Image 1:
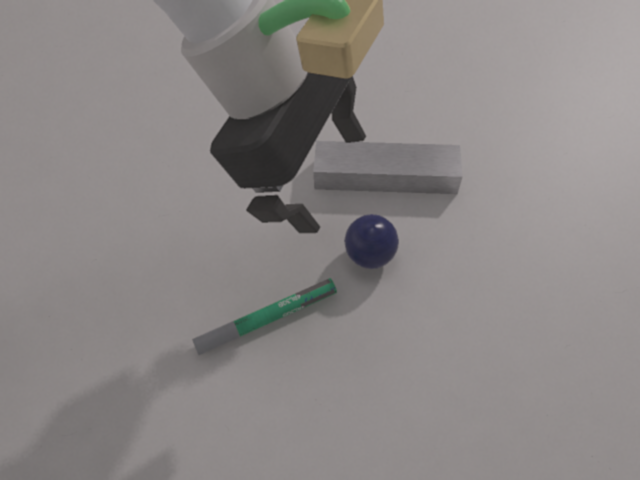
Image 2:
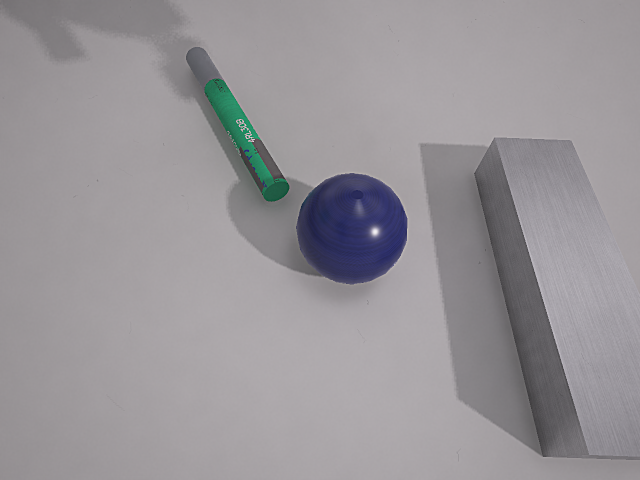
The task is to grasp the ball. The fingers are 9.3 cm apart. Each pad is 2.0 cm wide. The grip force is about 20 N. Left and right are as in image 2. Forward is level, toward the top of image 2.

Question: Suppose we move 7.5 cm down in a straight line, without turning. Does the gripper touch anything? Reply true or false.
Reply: false
